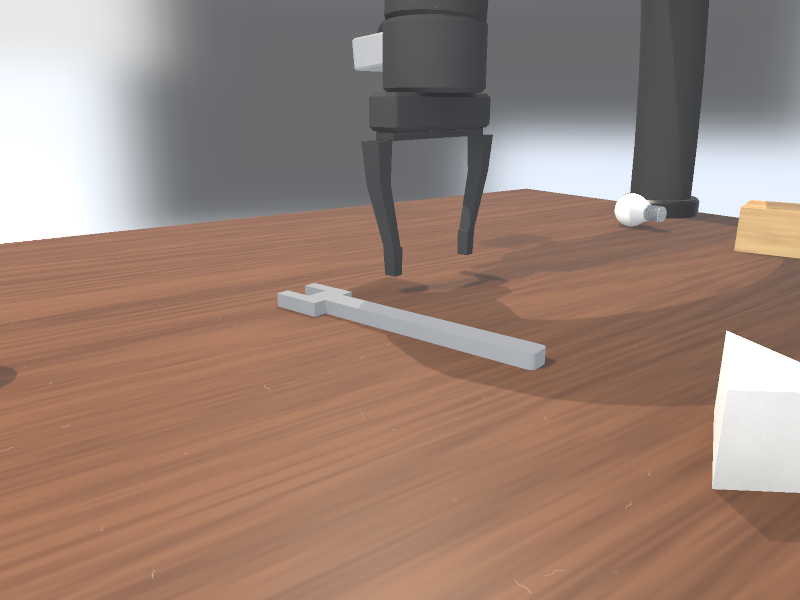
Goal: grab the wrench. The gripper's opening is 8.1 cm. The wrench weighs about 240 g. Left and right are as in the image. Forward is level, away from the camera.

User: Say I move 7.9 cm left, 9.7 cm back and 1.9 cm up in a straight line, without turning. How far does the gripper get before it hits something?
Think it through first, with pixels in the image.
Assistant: Path of the gripper's tip: (431, 263) to (310, 270)
Height above the table: 1.4 cm to 3.2 cm
Nothing is in the way.
Answer: All the way
